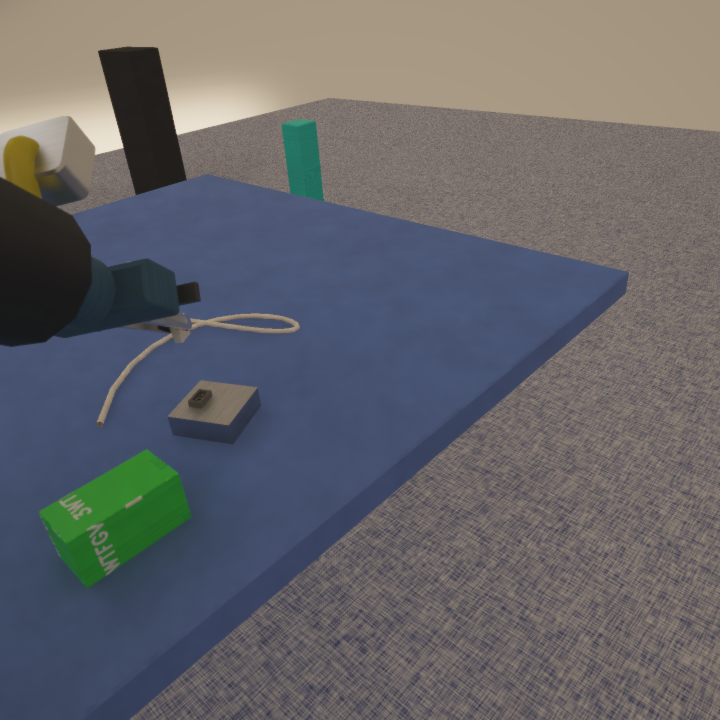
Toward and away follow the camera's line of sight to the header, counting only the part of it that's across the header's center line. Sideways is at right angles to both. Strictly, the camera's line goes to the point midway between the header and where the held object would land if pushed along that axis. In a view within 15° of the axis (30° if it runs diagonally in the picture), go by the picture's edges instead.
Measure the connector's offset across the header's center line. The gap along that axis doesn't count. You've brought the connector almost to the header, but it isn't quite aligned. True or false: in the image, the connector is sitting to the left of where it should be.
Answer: True
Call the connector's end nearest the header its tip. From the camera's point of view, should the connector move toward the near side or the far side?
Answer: Toward the far side.
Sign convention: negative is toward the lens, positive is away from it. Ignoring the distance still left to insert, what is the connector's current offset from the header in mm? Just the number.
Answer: -4.3
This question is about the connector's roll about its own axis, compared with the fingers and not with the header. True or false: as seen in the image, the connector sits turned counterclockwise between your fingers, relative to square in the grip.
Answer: False
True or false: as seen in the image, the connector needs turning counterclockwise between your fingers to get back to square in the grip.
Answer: True
